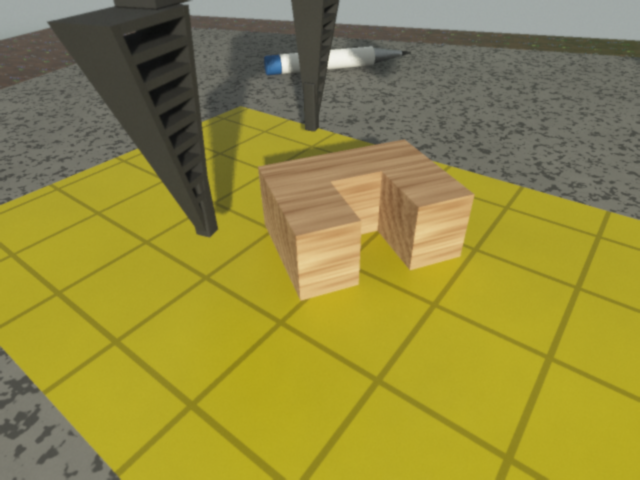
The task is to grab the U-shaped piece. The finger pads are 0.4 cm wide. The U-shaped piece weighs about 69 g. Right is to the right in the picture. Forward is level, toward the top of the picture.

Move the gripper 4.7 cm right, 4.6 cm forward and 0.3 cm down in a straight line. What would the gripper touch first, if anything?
The U-shaped piece
